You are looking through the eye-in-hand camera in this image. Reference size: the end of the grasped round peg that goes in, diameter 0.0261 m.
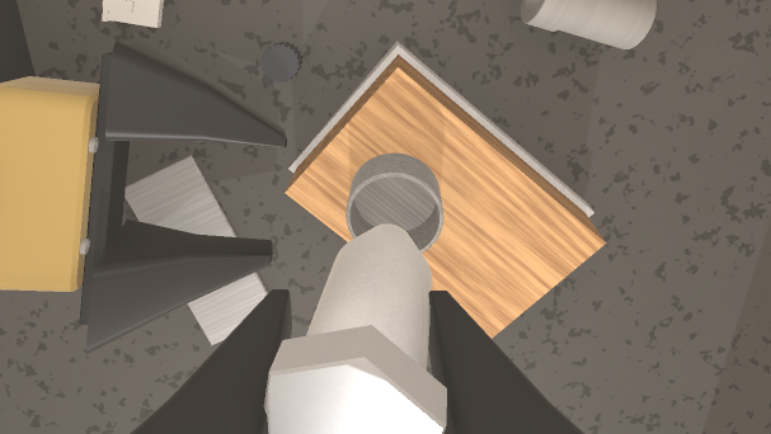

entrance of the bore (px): (394, 217)
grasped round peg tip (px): (389, 244)
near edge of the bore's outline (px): (395, 177)
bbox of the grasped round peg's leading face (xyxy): [366, 223, 412, 263]
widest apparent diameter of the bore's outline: 90 px
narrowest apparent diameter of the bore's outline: 79 px
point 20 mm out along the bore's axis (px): (393, 253)
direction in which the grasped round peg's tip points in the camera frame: [0.19, -0.27, 0.94]
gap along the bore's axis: 19.6 mm
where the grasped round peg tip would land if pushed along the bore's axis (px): (390, 209)

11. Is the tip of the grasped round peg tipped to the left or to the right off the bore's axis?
right

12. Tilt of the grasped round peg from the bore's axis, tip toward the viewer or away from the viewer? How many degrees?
0°

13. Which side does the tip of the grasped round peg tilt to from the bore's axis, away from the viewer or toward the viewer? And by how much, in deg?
0°

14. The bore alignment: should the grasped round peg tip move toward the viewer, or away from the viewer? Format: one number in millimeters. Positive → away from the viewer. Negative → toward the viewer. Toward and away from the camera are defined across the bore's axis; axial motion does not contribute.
2.9
